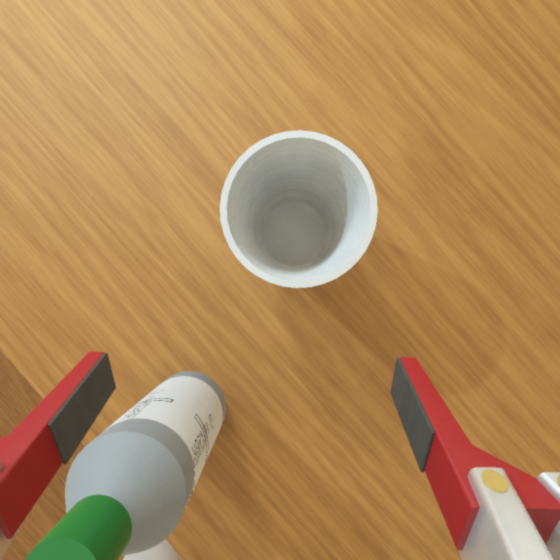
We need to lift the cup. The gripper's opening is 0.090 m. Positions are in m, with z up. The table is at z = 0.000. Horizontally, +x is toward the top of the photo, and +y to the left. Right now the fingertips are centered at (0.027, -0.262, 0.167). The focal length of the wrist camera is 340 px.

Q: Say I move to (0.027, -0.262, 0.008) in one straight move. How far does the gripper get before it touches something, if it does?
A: About 0.130 m

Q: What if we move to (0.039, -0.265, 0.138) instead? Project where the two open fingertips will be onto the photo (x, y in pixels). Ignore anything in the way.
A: (155, 320) and (377, 324)

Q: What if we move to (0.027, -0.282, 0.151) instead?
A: (186, 359) and (432, 363)

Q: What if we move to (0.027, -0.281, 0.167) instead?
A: (170, 370) and (452, 375)

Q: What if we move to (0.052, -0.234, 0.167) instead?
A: (24, 292) and (302, 297)

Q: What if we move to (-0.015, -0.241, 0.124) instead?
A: (113, 438) and (313, 442)

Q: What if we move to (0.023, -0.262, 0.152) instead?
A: (132, 370) and (380, 375)

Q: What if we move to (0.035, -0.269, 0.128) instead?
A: (172, 329) and (379, 332)

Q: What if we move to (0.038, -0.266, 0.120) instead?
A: (171, 318) and (367, 321)
